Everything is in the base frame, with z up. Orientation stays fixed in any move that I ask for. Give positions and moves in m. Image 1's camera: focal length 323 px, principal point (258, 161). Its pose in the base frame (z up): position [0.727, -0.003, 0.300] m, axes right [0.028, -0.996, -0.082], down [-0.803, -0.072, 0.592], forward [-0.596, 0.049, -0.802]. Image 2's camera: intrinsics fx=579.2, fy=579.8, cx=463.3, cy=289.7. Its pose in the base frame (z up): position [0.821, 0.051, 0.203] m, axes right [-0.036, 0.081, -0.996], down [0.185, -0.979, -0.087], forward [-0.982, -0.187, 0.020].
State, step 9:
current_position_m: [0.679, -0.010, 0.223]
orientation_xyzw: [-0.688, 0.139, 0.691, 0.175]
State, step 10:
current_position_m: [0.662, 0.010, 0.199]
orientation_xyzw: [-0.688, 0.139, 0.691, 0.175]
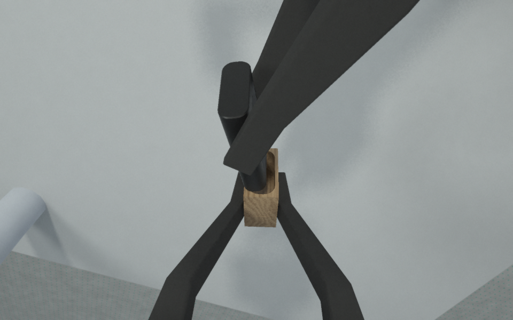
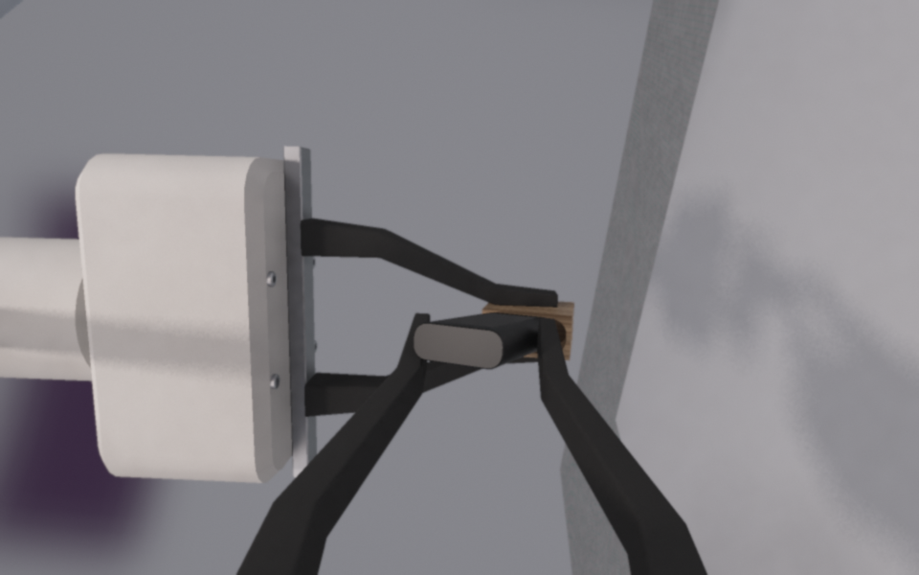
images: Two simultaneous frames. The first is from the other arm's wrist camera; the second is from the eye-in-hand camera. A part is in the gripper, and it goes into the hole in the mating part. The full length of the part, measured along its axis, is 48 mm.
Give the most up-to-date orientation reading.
[-0.688, 0.139, 0.691, 0.175]

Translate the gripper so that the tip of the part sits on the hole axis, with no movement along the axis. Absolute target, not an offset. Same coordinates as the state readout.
[0.662, 0.007, 0.197]
